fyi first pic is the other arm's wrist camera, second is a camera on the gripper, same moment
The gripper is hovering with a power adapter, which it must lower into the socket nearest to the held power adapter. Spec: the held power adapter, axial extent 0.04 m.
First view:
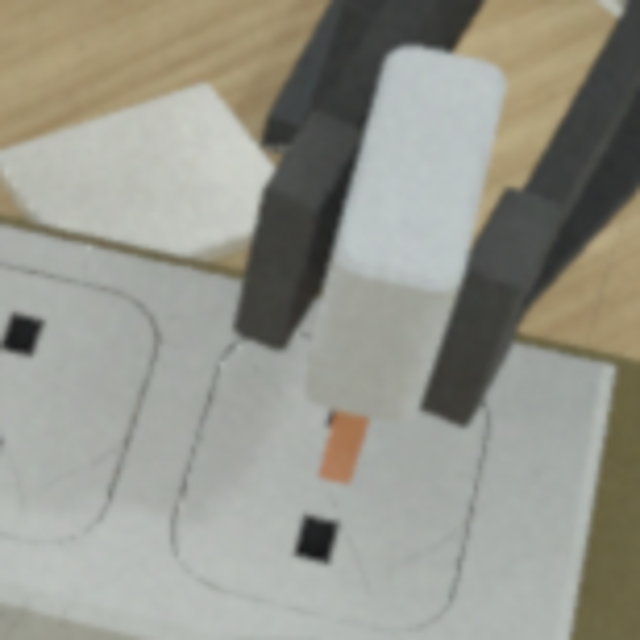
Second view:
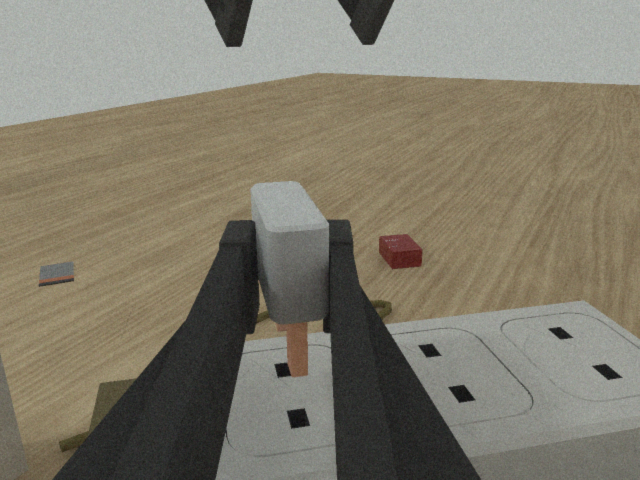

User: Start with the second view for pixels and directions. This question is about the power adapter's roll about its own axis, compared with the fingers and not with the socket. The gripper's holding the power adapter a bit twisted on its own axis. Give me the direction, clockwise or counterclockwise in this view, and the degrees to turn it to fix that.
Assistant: Clockwise, 12°
